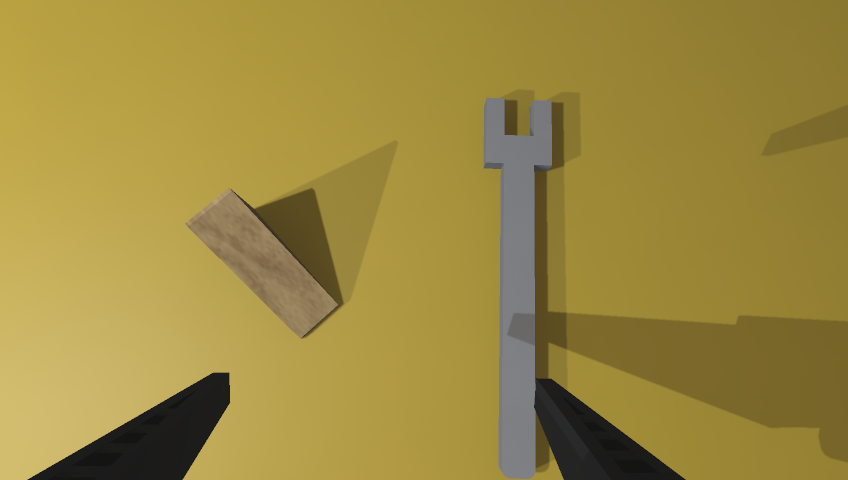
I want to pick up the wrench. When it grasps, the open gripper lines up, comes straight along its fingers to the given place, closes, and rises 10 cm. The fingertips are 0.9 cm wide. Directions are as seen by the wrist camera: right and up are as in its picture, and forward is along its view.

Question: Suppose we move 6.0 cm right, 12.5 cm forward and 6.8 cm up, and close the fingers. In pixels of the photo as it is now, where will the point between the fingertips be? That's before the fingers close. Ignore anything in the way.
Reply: [518, 188]

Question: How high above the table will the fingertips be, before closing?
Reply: 0.8 cm

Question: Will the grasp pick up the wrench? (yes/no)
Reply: yes
